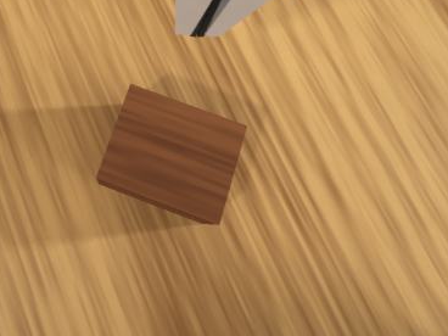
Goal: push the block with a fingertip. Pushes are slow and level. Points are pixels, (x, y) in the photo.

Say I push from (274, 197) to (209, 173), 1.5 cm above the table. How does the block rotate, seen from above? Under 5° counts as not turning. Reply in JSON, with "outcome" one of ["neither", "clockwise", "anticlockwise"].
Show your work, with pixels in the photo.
In the photo, it goes mostly left.
The center of mass is at (168, 157).
The push's line passes through the center of mass.
Pushing left, through the center of mass, slides it with almost no turn.
Answer: {"outcome": "neither"}
